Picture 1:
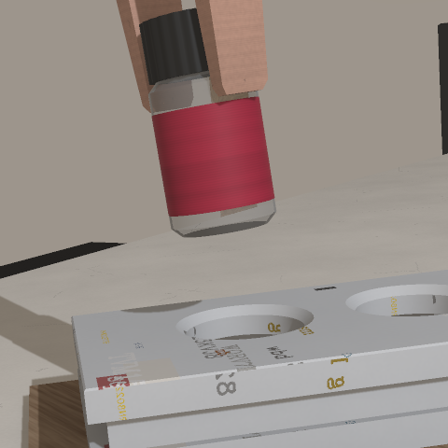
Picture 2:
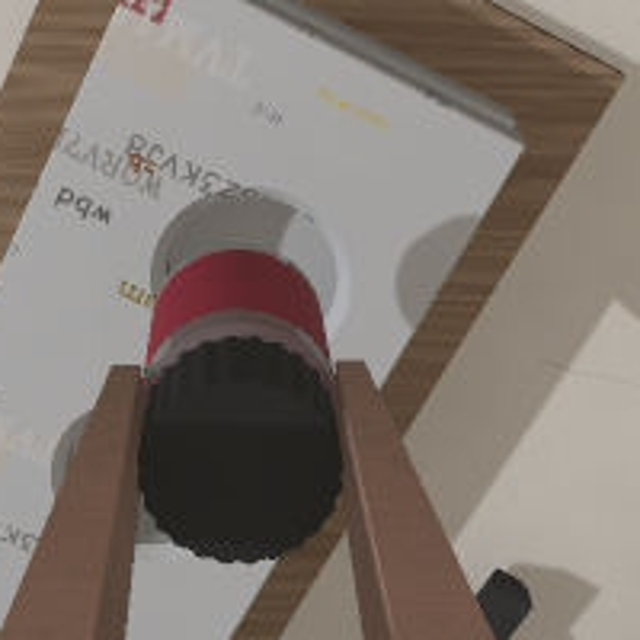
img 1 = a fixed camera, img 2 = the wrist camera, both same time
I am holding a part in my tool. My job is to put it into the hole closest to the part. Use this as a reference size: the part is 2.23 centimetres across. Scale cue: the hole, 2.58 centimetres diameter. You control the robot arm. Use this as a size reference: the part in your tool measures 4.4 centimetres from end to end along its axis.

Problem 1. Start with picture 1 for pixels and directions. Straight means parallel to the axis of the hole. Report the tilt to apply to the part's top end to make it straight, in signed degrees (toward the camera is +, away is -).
+3°
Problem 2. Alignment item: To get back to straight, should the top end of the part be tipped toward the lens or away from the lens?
The top end should be tipped 3° toward the lens.
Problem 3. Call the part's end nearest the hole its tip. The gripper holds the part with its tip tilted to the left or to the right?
The tip is tilted to the right.
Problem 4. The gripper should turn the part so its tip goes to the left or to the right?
So the tip goes to the left.
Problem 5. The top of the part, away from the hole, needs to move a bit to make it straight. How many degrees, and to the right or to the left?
4° to the right
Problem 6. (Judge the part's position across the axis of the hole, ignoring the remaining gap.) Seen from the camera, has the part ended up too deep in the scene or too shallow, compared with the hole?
Too shallow
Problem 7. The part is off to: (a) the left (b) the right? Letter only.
a
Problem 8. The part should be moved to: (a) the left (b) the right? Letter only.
b
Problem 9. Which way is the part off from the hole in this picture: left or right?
left
